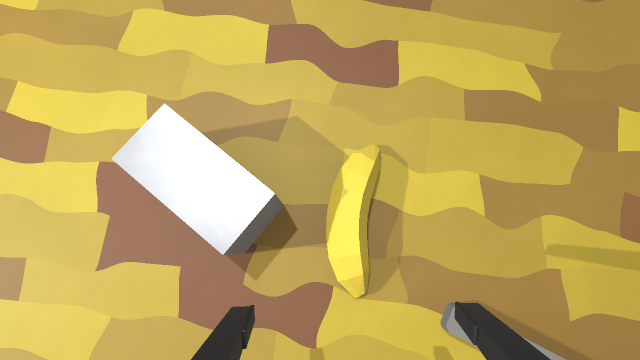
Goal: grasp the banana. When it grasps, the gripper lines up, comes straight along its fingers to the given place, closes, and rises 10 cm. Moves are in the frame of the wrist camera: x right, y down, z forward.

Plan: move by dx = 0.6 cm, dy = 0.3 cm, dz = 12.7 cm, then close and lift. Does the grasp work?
Yes

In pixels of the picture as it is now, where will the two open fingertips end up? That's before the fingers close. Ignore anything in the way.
(295, 250) and (394, 248)
